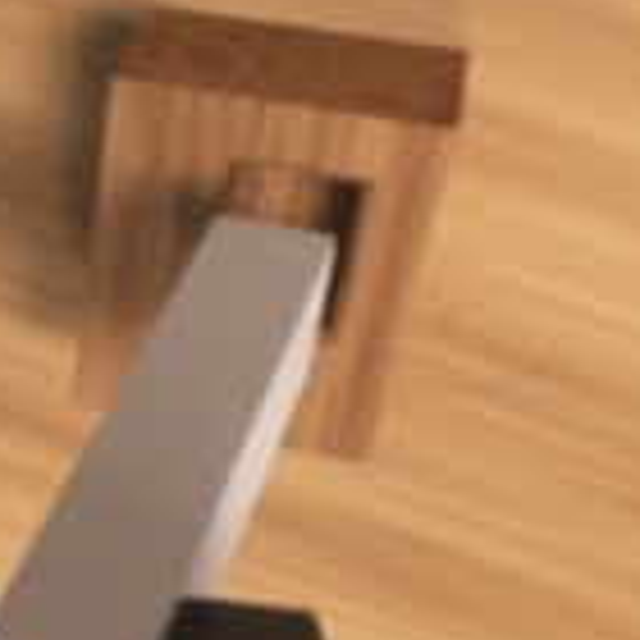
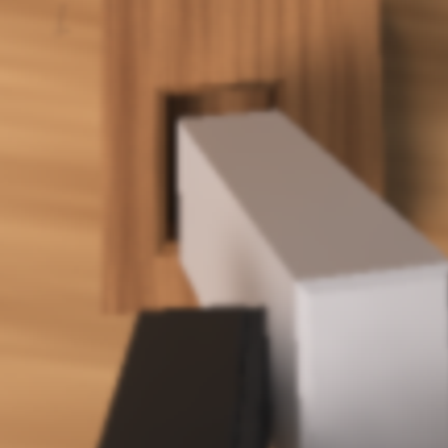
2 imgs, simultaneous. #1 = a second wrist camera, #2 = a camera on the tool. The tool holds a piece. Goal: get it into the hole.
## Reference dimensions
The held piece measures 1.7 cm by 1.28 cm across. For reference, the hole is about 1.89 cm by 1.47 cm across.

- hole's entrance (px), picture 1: (279, 252)
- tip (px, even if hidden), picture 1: (265, 291)
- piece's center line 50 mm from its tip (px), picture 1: (138, 552)
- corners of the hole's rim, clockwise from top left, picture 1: (229, 165), (363, 187), (327, 336), (202, 312)
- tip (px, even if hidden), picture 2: (229, 183)
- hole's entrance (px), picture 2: (222, 166)
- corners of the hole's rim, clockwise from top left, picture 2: (165, 95), (276, 89), (278, 237), (166, 246)
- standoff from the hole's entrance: 9.6 mm
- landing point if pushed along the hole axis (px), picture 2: (224, 167)
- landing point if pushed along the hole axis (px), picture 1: (277, 251)
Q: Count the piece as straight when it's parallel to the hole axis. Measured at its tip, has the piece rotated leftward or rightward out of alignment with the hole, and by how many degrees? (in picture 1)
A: Rightward, 5°
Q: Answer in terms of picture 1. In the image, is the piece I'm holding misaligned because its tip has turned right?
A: Yes
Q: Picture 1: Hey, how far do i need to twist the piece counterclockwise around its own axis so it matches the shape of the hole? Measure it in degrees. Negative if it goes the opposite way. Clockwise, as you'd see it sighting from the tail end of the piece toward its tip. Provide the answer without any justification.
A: -1
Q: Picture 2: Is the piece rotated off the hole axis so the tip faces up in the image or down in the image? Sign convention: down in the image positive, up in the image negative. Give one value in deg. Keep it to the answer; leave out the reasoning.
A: 1
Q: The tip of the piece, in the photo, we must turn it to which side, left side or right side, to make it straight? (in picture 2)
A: right
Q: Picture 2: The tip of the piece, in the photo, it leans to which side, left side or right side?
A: left
